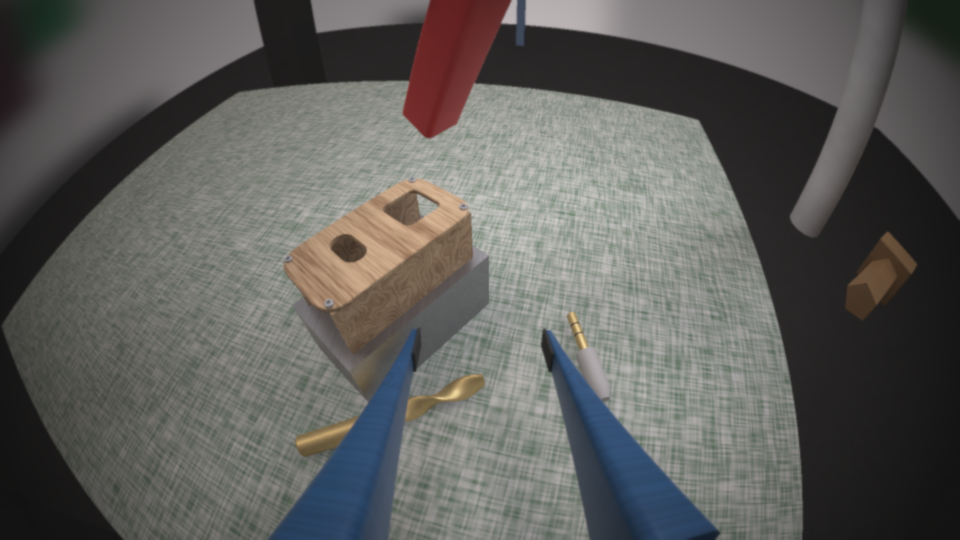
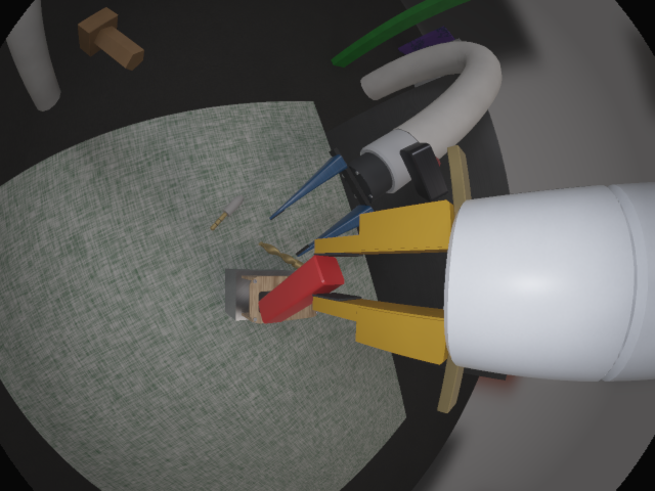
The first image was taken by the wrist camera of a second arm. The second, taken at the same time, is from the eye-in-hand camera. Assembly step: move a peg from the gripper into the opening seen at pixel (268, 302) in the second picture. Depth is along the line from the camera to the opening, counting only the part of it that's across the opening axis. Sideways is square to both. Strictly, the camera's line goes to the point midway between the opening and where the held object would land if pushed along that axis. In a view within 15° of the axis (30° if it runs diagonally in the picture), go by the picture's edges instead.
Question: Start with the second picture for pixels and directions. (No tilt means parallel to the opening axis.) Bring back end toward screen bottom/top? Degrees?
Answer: Toward screen bottom, 29°

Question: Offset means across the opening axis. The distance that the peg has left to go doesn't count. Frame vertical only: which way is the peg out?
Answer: Toward the bottom

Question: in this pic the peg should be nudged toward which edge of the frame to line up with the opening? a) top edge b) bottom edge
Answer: a

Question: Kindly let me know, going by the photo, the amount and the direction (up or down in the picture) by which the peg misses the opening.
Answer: Down, 9 mm

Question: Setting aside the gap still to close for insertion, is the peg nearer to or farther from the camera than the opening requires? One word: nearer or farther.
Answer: nearer
